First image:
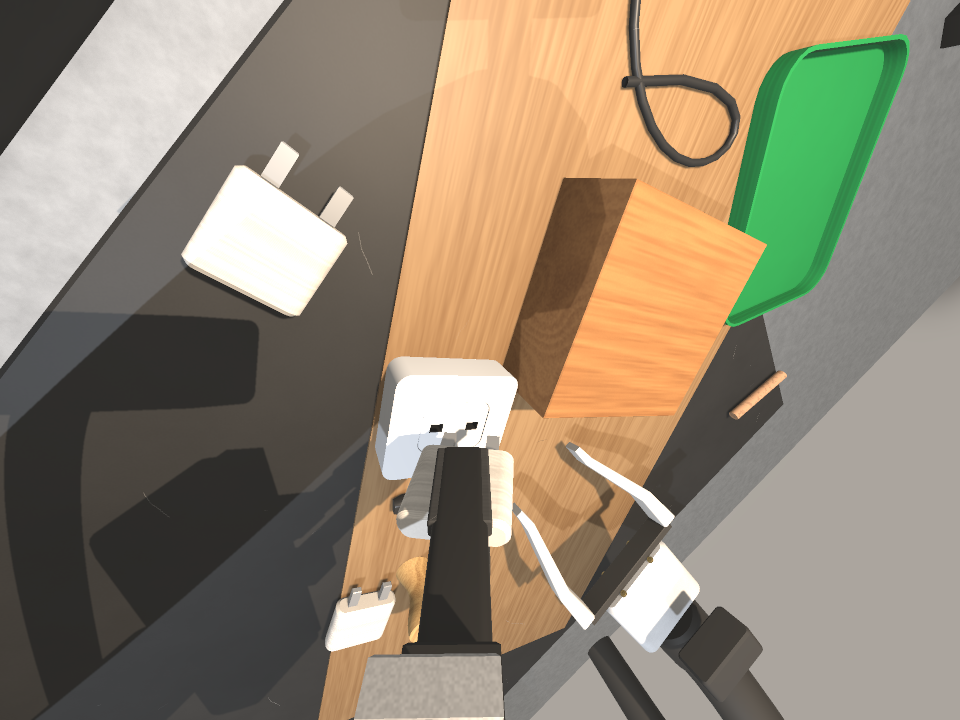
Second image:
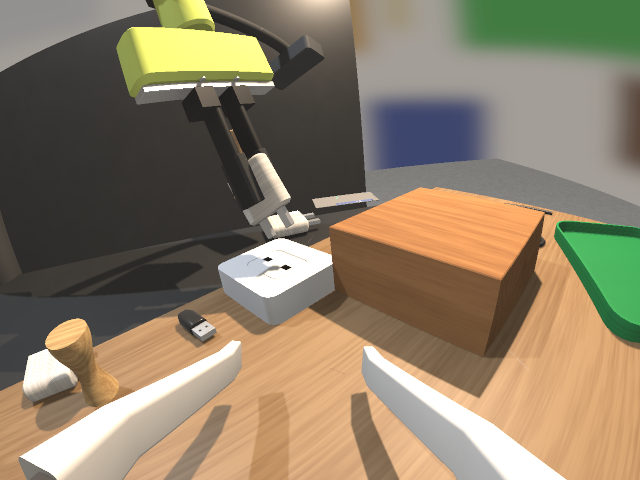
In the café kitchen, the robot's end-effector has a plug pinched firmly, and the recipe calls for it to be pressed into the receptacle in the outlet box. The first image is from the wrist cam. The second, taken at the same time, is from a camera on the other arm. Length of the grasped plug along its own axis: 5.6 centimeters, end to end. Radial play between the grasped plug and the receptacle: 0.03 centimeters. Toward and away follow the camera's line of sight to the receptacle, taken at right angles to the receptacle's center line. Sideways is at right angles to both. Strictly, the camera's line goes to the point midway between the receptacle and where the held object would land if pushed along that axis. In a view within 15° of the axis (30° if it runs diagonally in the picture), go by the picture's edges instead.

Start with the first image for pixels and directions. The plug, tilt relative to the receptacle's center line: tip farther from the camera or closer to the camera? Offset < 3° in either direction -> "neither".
farther
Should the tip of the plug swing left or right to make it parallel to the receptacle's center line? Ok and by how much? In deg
left, 27°
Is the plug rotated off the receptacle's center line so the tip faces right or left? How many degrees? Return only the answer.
right, 27°
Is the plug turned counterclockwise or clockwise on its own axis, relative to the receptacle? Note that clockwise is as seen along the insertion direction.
counterclockwise
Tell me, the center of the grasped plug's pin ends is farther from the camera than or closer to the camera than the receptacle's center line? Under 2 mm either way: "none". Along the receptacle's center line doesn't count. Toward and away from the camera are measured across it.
closer
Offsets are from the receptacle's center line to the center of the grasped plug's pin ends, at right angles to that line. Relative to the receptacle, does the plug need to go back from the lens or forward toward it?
Back from the lens, 8 mm.
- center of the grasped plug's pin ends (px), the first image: (471, 436)
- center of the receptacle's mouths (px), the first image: (454, 427)
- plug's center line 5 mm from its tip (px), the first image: (470, 443)
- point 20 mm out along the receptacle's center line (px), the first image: (468, 449)
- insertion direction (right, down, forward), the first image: [-0.42, -0.43, 0.80]
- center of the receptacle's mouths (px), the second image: (276, 263)
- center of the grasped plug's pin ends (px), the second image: (281, 231)
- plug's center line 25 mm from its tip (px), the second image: (264, 202)
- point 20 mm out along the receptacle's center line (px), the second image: (272, 238)
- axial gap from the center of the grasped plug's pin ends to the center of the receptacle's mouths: 22 mm
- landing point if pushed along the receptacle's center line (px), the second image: (285, 258)
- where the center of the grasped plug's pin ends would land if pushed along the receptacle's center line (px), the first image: (456, 413)
